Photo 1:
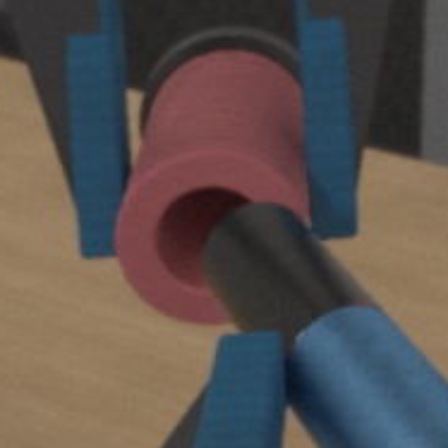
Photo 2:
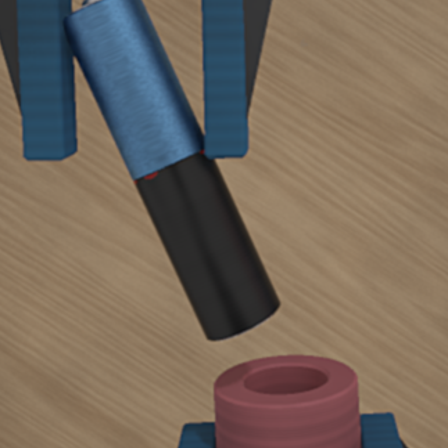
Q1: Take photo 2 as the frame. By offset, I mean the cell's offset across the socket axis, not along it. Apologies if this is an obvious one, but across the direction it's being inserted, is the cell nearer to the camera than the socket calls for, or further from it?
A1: nearer

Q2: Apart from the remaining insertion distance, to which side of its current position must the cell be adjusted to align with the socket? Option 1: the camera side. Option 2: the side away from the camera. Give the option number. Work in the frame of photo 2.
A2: 2

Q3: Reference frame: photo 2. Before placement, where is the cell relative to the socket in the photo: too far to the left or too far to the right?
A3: It's too far to the left.

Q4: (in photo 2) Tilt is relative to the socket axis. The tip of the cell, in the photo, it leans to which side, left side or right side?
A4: right

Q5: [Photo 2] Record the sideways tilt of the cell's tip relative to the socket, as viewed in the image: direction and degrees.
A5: Right, 21.3°
